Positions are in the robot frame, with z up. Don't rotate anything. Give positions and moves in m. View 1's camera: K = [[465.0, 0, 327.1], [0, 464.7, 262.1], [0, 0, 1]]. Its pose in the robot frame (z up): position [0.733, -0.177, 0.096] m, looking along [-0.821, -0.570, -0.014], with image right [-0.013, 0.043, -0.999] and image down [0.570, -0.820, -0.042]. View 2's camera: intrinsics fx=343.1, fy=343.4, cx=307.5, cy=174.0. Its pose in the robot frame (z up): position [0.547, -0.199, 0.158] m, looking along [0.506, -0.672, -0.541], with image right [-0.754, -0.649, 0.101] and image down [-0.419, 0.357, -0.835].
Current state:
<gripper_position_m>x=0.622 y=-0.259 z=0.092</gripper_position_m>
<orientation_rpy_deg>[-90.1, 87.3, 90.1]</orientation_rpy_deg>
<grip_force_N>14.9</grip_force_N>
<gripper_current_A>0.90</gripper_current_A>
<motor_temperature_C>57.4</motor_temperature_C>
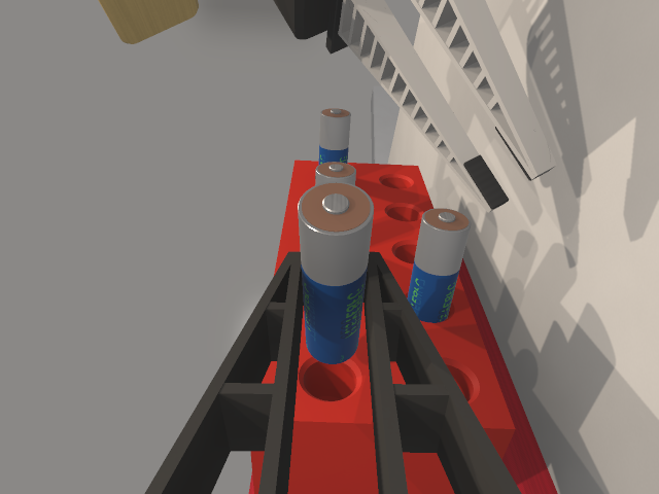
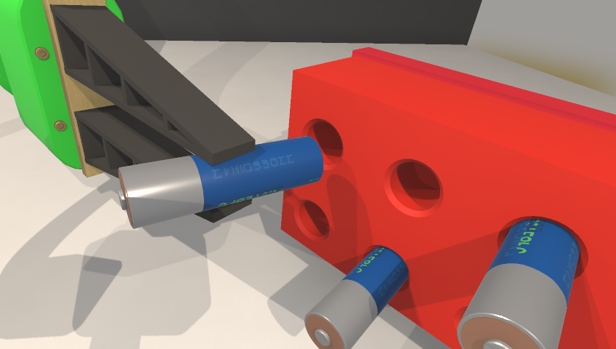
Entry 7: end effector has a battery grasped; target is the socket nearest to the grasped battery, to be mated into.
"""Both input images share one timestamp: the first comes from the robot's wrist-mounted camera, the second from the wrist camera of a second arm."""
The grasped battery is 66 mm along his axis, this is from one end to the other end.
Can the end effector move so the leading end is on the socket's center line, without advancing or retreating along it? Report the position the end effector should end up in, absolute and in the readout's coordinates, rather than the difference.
x=0.627 y=-0.259 z=0.092
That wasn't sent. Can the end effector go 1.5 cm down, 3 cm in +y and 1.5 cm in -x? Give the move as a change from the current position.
x=-0.015 y=0.030 z=-0.015
